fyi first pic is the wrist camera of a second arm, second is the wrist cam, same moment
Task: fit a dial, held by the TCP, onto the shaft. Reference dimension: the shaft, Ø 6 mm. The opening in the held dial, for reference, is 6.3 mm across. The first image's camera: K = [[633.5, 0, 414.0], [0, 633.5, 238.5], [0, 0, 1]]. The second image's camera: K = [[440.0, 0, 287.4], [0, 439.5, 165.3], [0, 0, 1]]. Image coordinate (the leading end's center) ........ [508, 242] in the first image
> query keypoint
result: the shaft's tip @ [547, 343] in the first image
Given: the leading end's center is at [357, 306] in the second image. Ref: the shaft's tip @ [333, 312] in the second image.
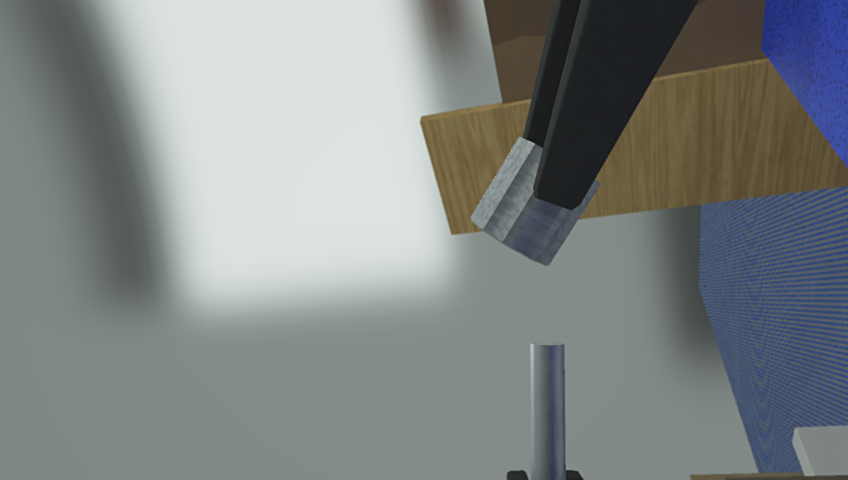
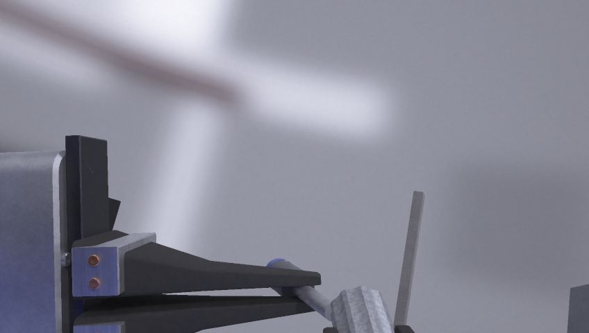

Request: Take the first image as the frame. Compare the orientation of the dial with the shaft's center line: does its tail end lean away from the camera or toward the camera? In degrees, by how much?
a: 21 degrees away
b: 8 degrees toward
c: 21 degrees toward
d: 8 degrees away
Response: b
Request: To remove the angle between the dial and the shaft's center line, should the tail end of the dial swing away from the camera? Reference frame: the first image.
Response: Yes
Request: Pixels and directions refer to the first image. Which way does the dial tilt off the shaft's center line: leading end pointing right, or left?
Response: Left
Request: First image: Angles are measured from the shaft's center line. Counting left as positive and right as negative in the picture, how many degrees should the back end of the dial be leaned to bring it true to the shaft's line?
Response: 32°
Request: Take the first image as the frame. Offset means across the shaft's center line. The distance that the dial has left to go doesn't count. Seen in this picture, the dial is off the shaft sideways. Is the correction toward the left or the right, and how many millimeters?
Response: Toward the right, 6.5 mm
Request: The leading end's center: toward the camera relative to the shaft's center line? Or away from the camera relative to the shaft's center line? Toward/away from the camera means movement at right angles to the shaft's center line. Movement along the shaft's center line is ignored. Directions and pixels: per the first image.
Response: Toward
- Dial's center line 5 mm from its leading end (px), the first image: [523, 218]
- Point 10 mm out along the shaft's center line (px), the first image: [546, 286]
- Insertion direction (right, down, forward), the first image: [0.00, 1.00, -0.05]
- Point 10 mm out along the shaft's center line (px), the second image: [346, 321]
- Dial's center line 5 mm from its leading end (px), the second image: [360, 319]
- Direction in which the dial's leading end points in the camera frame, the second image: [-0.06, -0.47, 0.88]
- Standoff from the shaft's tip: 17.8 mm
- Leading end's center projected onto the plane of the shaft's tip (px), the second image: [332, 291]
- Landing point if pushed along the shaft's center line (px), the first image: [509, 343]
